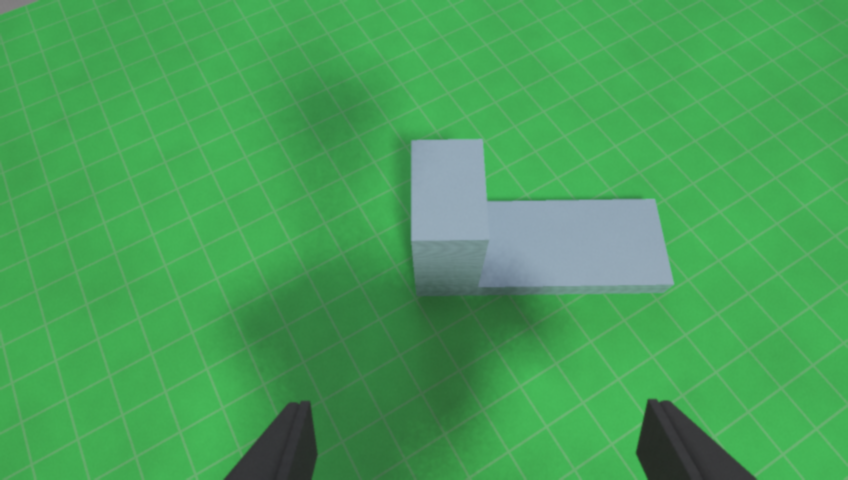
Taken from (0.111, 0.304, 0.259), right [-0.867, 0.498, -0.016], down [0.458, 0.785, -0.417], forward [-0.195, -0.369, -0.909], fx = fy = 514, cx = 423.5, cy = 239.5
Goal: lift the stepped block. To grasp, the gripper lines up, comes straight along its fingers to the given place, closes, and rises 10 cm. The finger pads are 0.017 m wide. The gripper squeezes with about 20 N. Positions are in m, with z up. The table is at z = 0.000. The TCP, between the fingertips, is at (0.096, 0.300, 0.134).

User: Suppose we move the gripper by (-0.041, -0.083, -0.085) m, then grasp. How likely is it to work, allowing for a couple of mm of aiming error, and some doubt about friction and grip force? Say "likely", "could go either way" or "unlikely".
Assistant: likely

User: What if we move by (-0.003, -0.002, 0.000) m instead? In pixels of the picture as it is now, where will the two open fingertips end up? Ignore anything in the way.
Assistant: (321, 411) and (643, 409)

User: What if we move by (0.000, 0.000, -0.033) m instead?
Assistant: (338, 437) and (598, 435)
